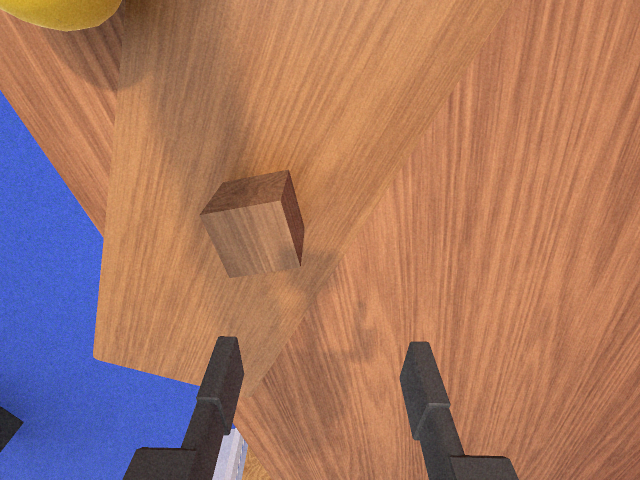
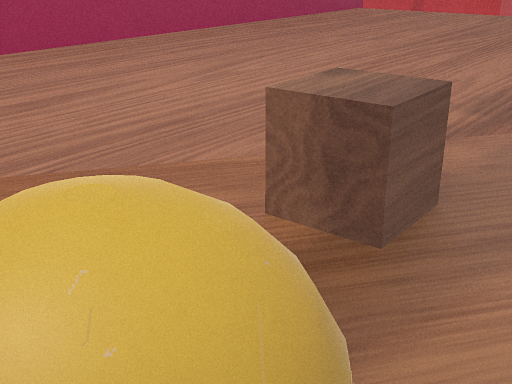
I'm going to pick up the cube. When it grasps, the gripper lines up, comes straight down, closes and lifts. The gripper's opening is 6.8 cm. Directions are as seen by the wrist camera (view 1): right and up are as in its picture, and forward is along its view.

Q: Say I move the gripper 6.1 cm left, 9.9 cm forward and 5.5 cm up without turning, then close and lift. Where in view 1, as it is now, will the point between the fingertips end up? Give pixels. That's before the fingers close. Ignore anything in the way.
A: (239, 232)

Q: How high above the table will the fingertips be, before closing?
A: 3.4 cm

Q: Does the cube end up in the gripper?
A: No

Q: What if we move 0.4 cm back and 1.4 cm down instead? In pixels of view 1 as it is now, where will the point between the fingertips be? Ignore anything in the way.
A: (323, 396)

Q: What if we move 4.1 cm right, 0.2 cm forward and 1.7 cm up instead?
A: (420, 315)

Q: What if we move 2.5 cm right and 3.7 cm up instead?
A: (382, 269)

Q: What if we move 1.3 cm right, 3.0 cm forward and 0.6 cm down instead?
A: (346, 347)

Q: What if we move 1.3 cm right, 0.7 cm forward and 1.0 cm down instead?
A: (352, 375)

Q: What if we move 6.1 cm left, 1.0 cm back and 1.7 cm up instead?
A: (164, 323)
